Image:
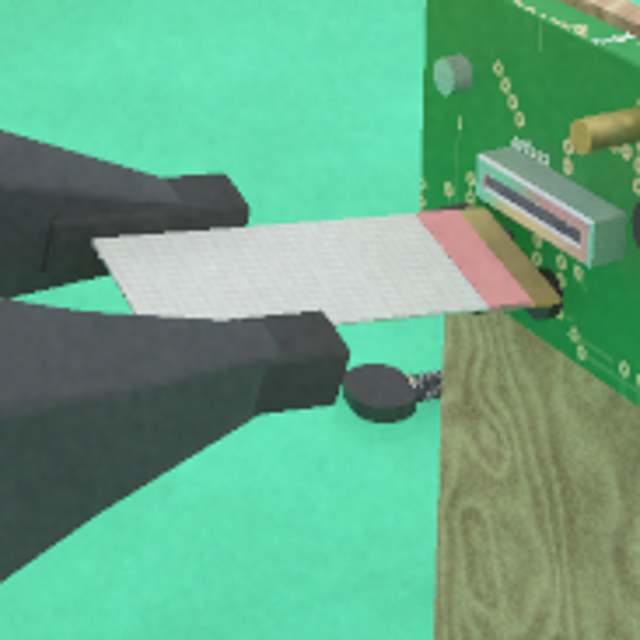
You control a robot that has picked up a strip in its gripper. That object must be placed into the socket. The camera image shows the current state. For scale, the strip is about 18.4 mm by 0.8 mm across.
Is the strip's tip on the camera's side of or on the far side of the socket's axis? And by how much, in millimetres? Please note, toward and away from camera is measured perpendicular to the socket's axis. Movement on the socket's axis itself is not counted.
far side, 3.1 mm

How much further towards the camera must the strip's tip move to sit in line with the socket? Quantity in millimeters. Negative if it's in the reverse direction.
+3.1

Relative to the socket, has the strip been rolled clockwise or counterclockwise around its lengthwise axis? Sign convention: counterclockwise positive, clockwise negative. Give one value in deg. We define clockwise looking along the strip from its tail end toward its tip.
-14

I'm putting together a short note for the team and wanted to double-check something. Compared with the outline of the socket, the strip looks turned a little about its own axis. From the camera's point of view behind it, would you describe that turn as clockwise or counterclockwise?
Clockwise

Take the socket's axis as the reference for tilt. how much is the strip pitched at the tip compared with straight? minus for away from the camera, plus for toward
-2°

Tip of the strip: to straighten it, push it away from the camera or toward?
Toward

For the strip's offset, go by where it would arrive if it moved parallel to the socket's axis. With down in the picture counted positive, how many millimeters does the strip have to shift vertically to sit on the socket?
-5.0 mm

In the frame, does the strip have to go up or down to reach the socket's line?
It has to go up in the frame.

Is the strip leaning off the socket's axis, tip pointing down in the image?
yes
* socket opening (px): (530, 209)
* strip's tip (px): (521, 254)
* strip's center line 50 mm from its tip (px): (137, 289)

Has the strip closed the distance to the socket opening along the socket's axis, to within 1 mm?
yes
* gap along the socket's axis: 0.7 mm
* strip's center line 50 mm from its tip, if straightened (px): (140, 348)
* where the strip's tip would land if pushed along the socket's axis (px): (526, 253)
